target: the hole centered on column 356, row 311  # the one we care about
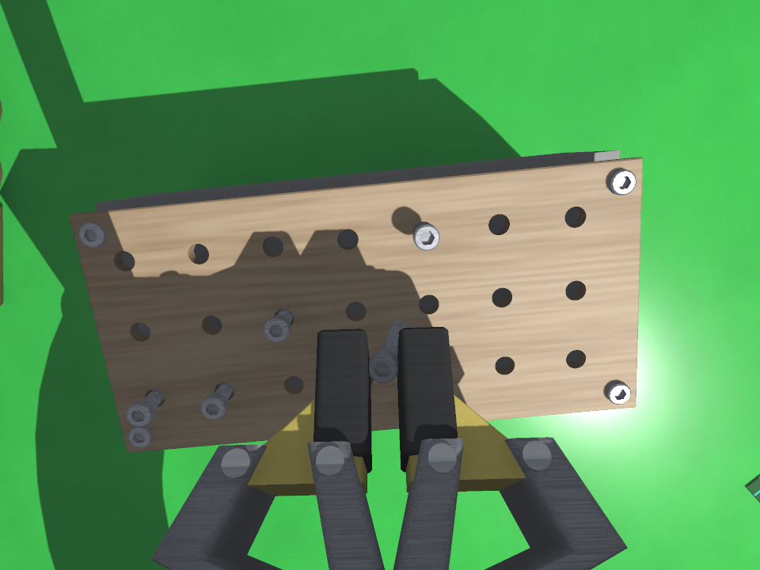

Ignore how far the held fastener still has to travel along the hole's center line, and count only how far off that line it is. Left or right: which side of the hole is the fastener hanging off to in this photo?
right
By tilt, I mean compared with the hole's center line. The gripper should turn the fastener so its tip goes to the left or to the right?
So the tip goes to the left.
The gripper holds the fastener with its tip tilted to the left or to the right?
The tip is tilted to the right.
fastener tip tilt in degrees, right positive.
10
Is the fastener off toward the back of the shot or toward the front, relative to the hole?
Toward the back
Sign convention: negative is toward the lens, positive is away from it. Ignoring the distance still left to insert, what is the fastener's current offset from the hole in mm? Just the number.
2
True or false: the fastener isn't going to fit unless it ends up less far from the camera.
True
